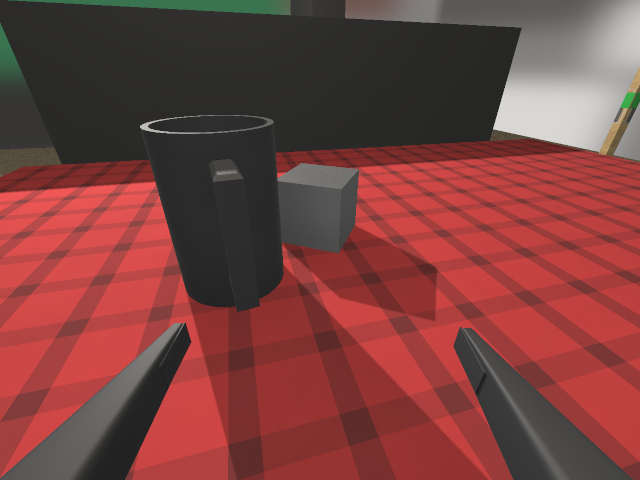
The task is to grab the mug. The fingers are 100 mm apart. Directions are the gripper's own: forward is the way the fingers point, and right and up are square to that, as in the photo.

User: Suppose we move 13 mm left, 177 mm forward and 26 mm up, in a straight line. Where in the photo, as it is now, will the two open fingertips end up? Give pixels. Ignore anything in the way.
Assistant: [250, 151] and [367, 153]

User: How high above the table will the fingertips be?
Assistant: 69 mm

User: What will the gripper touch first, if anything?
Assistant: The mug

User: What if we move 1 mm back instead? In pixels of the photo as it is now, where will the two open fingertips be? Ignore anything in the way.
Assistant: [187, 334] and [457, 339]
